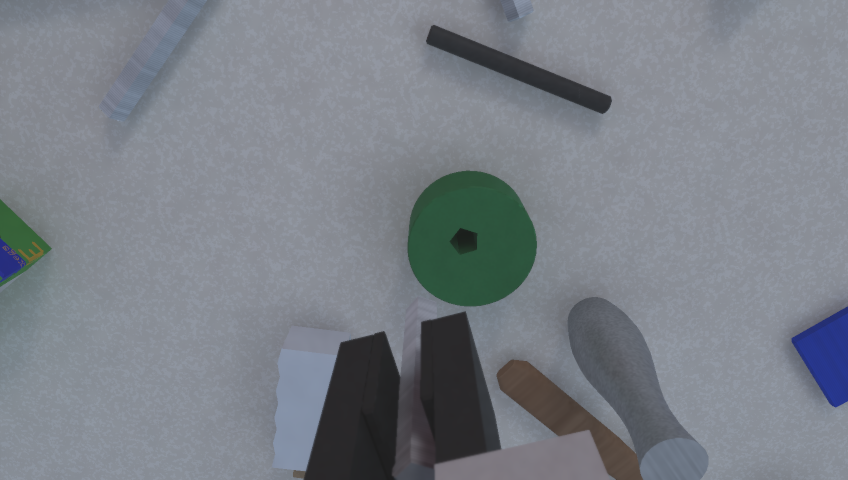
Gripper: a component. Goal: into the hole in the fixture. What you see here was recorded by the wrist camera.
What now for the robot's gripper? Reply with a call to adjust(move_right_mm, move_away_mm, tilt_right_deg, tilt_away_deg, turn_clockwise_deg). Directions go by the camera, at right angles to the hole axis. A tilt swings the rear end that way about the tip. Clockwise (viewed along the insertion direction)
adjust(11.1, -3.5, 1, -2, -2)
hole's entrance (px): [464, 241]
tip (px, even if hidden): [422, 308]
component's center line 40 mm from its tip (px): [418, 440]
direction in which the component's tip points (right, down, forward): [0.01, -0.39, 0.92]
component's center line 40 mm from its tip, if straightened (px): [421, 431]
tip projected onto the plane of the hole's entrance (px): [423, 256]
